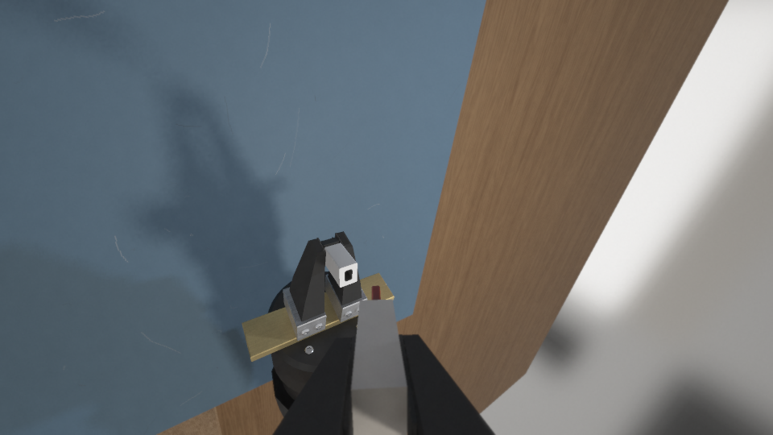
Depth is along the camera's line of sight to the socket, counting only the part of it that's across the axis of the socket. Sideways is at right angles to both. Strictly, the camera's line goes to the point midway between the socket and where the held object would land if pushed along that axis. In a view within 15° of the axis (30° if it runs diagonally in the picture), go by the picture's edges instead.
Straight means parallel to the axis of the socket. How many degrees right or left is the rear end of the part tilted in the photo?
17° left.
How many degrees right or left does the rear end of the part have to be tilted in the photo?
17° right.
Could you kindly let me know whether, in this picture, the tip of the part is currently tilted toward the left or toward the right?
The tip is tilted toward the right.
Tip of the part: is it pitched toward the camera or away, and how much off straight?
Away, 30°
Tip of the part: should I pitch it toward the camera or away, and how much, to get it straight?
Toward, 30°
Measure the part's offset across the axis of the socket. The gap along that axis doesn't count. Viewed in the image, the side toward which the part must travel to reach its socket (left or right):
Left
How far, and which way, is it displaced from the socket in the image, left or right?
4.8 mm right
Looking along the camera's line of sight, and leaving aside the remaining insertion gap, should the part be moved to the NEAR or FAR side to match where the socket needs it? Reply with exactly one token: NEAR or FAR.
FAR
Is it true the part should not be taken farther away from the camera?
No
